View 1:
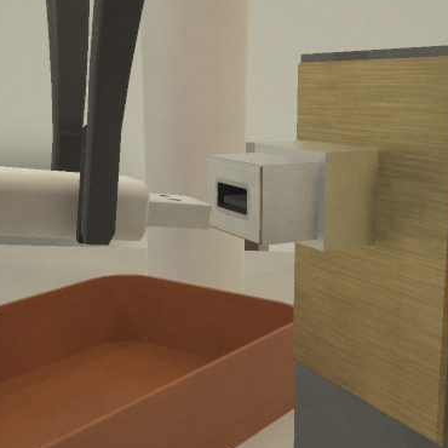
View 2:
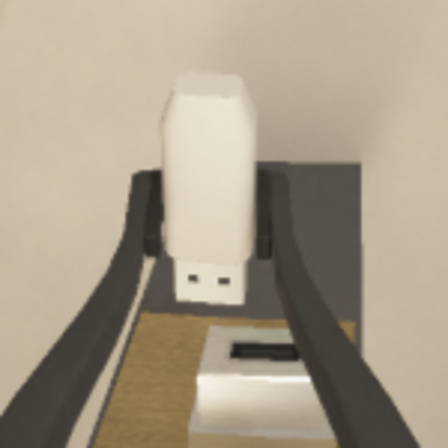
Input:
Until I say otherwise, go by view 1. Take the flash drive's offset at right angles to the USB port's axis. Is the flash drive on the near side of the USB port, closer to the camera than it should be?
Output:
Yes

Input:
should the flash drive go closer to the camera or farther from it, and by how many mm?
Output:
farther from the camera, 9.5 mm

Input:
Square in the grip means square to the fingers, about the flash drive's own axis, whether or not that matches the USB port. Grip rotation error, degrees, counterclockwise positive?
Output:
-7°

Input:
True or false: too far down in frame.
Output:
True

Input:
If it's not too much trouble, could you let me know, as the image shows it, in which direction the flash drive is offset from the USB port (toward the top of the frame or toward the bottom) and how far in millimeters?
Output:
Toward the bottom of the frame, 2.1 mm

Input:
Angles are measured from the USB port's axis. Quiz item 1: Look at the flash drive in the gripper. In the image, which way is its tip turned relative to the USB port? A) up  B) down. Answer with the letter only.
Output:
B

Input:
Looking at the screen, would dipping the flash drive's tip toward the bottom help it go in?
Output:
No
